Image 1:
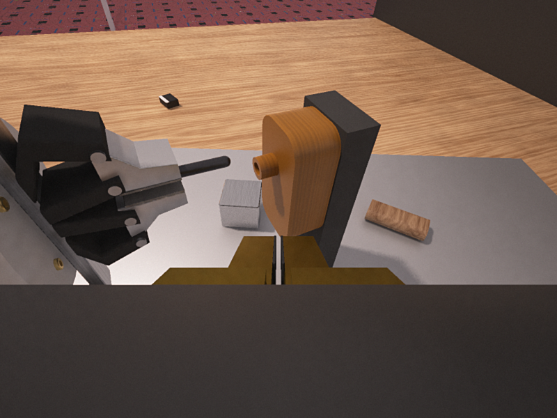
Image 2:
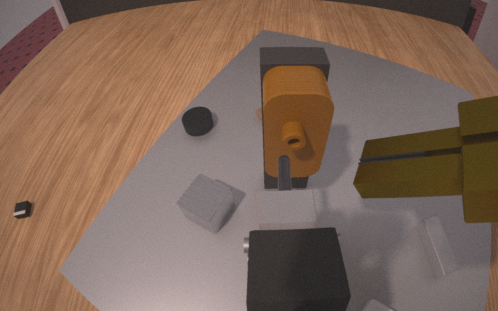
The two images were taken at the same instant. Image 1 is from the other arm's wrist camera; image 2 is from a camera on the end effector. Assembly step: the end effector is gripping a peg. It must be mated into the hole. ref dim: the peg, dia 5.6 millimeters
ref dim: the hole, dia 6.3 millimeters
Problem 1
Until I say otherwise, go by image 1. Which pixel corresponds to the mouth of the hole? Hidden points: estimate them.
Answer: (256, 168)
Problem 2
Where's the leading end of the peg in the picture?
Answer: (230, 160)
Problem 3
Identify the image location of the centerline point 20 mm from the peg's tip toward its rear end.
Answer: (188, 169)
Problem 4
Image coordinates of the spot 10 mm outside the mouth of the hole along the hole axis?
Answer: (237, 173)
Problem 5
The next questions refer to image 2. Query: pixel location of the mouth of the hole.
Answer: (294, 143)
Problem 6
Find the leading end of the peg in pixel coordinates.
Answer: (283, 156)
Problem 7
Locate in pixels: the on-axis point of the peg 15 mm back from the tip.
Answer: (284, 184)
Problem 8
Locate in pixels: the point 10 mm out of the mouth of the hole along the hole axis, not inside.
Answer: (295, 159)
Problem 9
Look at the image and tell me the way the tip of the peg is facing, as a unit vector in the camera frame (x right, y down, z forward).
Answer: [0.04, -0.79, 0.61]
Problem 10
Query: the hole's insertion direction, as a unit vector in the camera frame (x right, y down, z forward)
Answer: [0.02, -0.79, 0.61]
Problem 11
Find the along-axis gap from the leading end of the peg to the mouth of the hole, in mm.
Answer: 11 mm
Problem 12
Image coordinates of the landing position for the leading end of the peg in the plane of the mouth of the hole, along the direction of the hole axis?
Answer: (282, 137)
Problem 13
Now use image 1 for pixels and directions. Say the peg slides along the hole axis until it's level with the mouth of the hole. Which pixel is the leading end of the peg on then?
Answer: (251, 154)
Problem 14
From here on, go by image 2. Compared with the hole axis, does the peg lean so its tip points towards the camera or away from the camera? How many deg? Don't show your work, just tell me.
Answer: 0 degrees
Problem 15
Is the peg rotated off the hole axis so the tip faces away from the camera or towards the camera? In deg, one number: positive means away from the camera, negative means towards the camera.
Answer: 0
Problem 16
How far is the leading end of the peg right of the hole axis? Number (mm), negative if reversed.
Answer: -6
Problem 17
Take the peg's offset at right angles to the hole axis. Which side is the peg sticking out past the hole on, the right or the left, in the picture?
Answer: left
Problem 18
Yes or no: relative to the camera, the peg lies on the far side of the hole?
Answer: No
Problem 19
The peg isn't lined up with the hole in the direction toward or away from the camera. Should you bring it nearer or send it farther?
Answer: Farther
